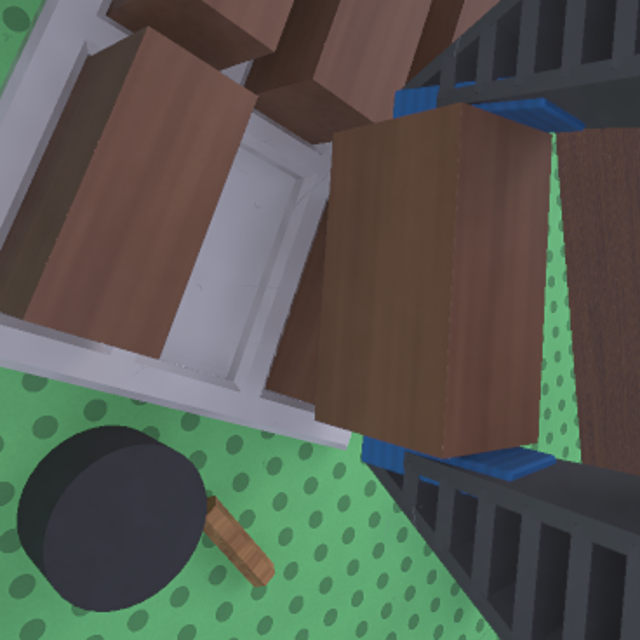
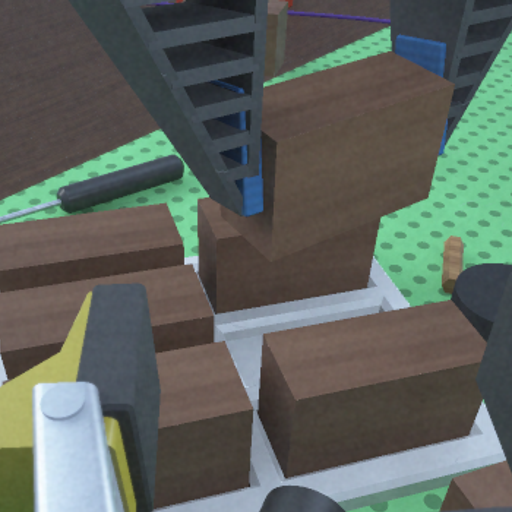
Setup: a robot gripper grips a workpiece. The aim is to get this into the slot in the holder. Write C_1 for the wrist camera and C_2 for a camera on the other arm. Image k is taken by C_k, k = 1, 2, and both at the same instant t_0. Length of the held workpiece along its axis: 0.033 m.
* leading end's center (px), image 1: [372, 279]
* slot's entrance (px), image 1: [234, 259]
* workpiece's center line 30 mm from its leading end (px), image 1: [487, 282]
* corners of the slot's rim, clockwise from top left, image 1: [230, 132], [308, 177], [237, 382], [144, 355]
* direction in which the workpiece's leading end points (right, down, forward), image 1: [-0.67, 0.00, 0.74]
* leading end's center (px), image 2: [326, 206]
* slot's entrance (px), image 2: [318, 338]
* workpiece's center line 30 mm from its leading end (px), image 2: [338, 103]
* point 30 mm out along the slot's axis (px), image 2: [329, 260]
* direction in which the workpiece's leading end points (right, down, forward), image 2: [-0.01, 0.70, 0.71]
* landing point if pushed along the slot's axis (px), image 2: [310, 324]
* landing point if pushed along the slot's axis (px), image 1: [256, 269]

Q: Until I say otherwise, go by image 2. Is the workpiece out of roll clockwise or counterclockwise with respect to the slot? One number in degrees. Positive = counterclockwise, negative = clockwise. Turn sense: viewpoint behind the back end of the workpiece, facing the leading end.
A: 16.3

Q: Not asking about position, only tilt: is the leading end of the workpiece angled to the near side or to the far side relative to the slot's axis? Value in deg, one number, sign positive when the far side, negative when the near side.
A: 2.5

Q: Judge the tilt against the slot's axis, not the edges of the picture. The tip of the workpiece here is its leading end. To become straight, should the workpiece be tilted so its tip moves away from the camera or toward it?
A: It should be tilted so its tip moves toward the camera.

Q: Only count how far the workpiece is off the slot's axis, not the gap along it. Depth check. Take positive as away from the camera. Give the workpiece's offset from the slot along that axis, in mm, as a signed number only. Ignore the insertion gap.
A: +6.1

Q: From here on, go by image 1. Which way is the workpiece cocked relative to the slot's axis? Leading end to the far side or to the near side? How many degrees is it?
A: far side, 1.4°
